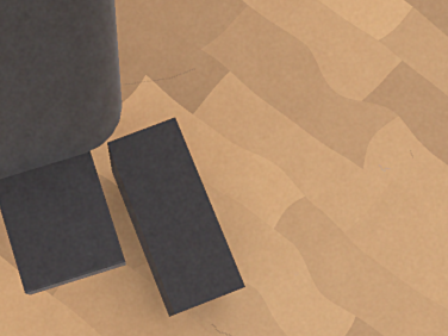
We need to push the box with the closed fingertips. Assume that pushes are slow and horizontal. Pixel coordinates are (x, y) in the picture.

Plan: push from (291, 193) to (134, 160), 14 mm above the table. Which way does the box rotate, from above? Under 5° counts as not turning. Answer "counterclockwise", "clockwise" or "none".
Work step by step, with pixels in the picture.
In the picture, it goes mostly left.
The center of mass is at (172, 223).
The push's line passes above the center of mass.
Pushing left, above the center of mass, turns it counterclockwise.
Answer: counterclockwise
